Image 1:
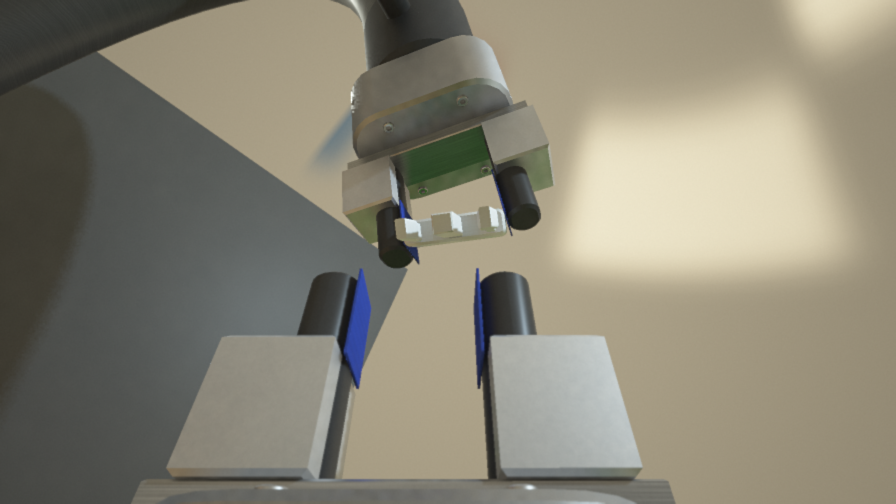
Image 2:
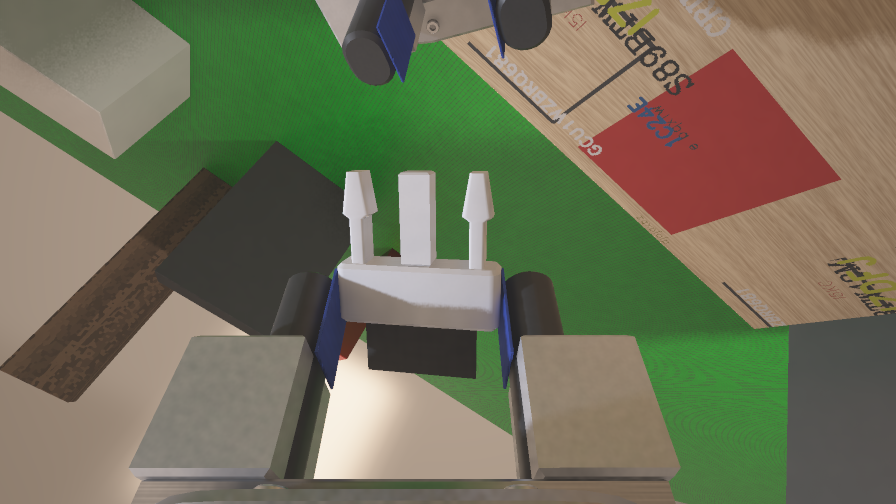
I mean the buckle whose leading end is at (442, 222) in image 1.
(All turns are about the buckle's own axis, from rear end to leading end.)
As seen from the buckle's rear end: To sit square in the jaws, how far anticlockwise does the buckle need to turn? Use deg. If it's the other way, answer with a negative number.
-9.6
